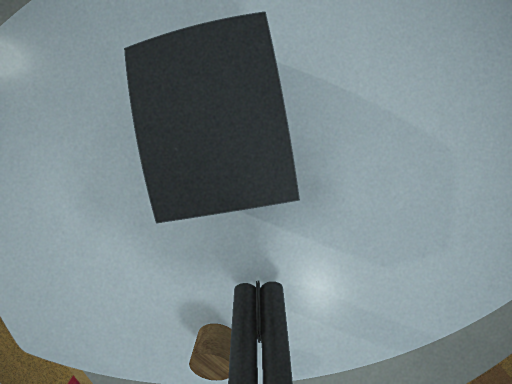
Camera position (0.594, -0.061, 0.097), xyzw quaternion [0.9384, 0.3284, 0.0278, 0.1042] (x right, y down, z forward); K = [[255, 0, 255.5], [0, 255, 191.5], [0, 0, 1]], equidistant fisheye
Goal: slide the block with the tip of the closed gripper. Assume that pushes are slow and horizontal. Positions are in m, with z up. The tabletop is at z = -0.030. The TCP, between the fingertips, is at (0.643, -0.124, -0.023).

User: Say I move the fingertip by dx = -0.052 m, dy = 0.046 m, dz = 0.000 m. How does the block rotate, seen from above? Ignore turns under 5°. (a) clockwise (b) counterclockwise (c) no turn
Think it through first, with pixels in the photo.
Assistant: The push goes from (258, 287) to (232, 162).
In the photo, it goes mostly up.
The center of mass is at (218, 120). Projected to the push's height, it's at (224, 123).
The push's line passes through the center of mass.
Pushing up, through the center of mass, slides it with almost no turn.
Answer: c

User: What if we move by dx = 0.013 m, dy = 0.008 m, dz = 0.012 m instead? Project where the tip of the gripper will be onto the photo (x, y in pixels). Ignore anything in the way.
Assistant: (287, 302)

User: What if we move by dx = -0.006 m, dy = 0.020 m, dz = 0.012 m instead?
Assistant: (274, 268)

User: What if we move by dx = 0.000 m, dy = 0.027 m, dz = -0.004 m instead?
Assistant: (290, 251)
